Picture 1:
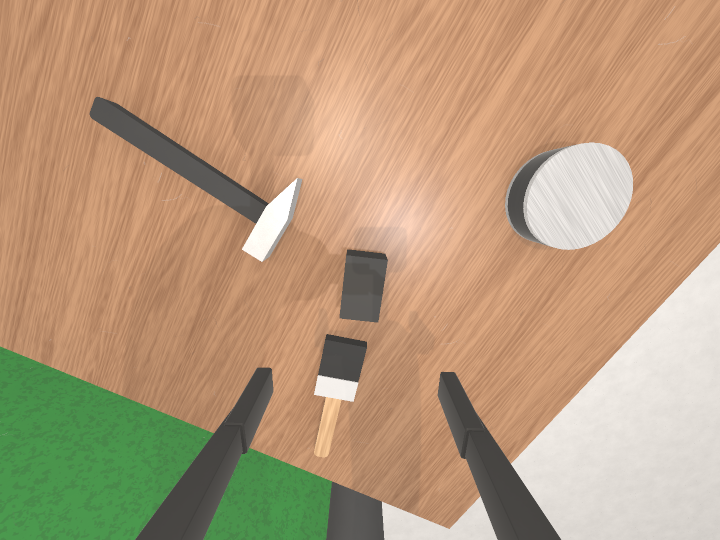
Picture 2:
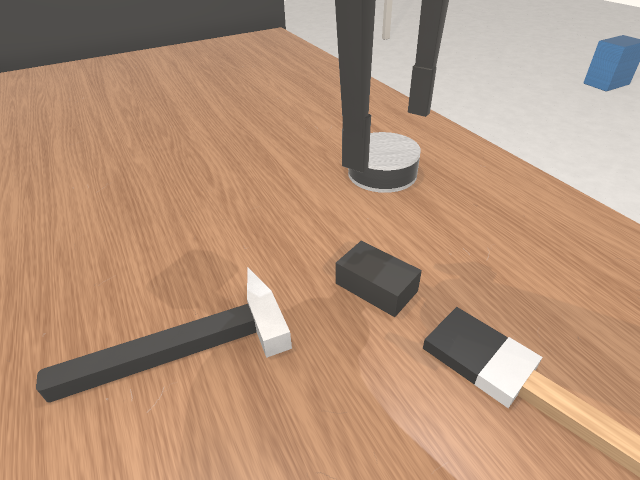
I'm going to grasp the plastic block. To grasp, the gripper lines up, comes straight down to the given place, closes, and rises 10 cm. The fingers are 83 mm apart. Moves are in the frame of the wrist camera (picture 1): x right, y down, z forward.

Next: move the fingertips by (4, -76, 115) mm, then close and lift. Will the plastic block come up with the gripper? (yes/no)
no
